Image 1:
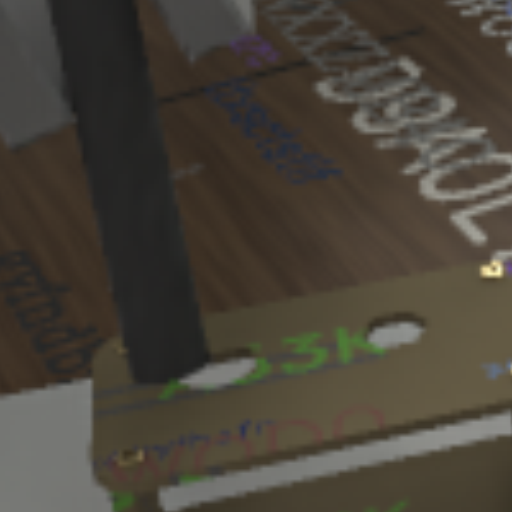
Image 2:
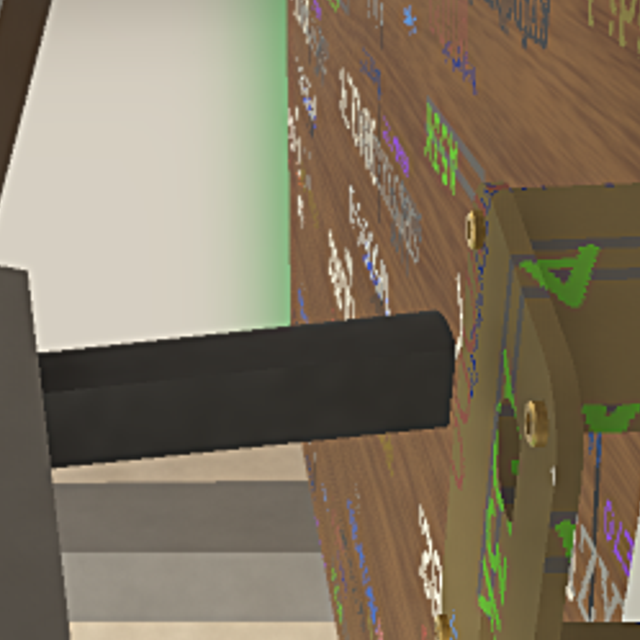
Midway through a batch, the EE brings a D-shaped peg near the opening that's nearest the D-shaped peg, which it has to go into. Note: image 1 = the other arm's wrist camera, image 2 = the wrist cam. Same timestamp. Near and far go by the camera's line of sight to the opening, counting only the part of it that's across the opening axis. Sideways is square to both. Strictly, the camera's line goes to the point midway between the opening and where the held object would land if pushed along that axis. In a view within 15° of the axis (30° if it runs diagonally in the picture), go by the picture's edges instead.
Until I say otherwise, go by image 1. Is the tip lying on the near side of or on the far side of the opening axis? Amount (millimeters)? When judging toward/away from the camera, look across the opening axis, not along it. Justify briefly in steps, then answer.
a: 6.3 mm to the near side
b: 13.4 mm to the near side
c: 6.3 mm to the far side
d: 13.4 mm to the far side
Image 1: tip at (170, 366), opening at (217, 365)
Image 2: tip at (442, 368), opening at (509, 460)
Let g be the gap along the axis, d the offset away from image 1's camera, and s the offset to the right in image 1
s ≈ -6.6 mm
In image 1 it looks 1.3 mm out along the axis: 0.85 g + 0.53 d + 0.01 s = 1.3
In image 2 it looks 5.6 mm out along the axis: 0.98 g - 0.14 d + 0.11 s = 5.6
Solving: g = 5.6 mm, d = -6.3 mm
Answer: a

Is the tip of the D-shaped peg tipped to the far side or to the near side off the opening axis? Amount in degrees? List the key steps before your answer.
Tip at (170, 366)
50 mm back along its center line: (103, 54)
If it were straight, that would be at (108, 72)
The difference has a component of 22.6 px to the far side
At about 2.82 px/mm, that's 22.6 / 2.82 = 8.0 mm
Its rear end leans asin(8.0 / 50) = 9° that way, so its tip points to the near side
Answer: near side, 9°

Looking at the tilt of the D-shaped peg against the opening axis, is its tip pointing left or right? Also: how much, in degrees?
0°
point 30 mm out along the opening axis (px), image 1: (184, 199)
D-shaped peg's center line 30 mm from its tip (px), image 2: (132, 401)
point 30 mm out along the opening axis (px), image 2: (188, 465)
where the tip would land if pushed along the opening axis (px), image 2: (501, 367)
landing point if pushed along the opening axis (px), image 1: (176, 396)
